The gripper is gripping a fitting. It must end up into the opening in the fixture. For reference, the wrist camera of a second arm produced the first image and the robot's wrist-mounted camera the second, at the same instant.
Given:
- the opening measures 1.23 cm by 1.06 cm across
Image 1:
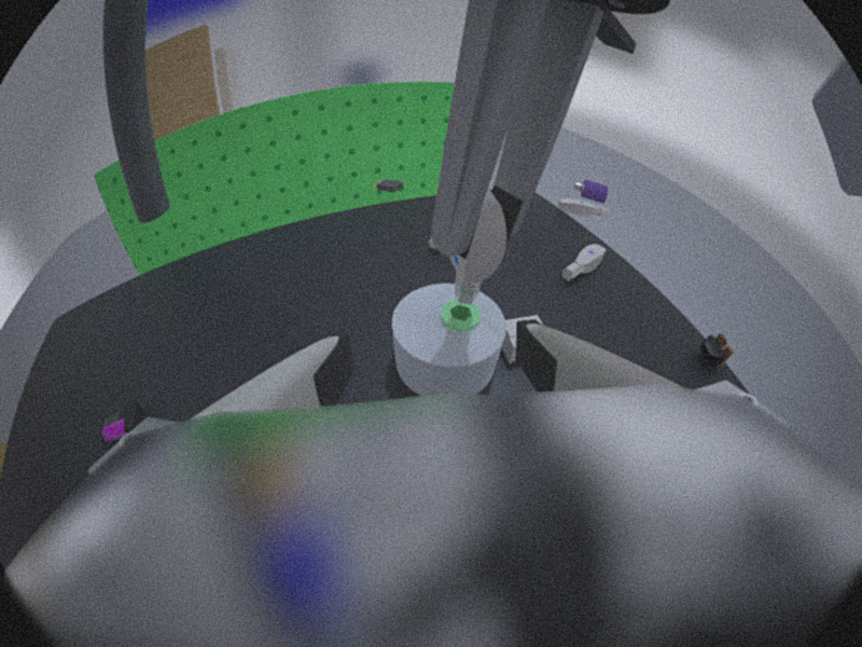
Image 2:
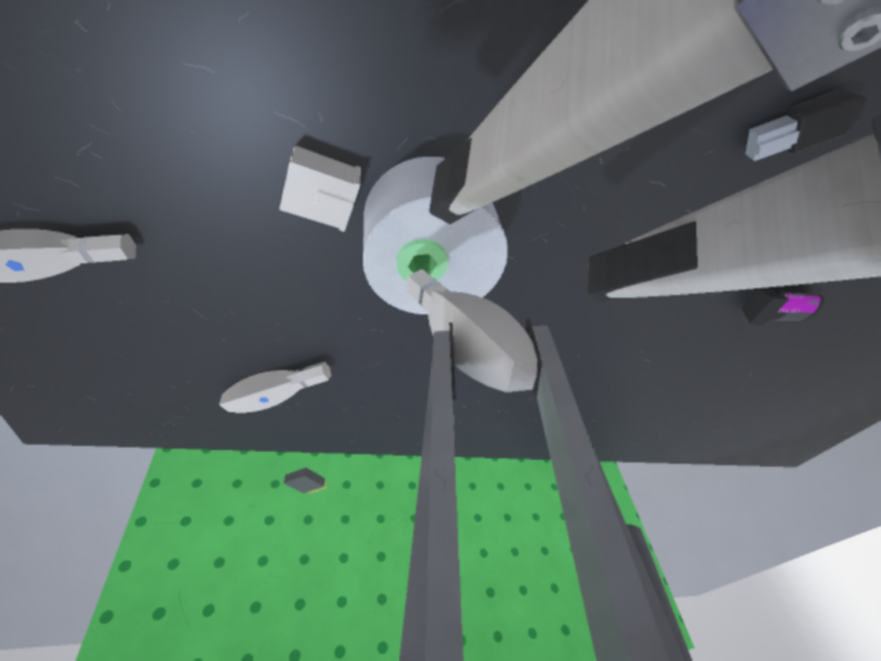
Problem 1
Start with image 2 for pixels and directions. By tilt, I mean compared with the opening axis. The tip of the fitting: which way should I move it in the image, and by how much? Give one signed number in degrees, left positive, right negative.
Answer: -19°
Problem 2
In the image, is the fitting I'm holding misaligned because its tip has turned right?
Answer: No
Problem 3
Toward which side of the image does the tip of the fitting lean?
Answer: Left
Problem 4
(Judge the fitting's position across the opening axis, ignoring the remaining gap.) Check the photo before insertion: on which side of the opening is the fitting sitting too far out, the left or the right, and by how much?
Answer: The left, 2 mm
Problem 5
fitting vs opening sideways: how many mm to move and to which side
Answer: 2 mm, right
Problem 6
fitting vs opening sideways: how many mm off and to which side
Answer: 2 mm, left
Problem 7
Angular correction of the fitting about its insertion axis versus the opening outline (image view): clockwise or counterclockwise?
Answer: clockwise
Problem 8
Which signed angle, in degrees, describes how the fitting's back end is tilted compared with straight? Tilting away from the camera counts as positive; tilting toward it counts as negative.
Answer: -18°
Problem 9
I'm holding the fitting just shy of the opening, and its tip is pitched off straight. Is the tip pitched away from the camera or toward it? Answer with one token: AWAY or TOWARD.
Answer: AWAY
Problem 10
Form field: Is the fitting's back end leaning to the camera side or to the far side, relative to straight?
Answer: The back end leans 18° to the camera side.
